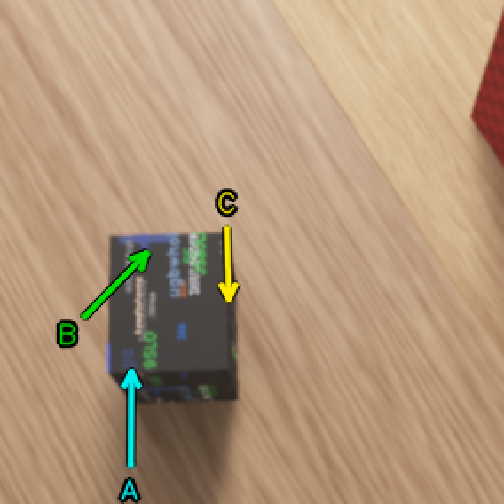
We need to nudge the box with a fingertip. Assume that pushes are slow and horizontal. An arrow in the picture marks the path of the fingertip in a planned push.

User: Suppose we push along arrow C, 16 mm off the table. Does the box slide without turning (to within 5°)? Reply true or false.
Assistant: false
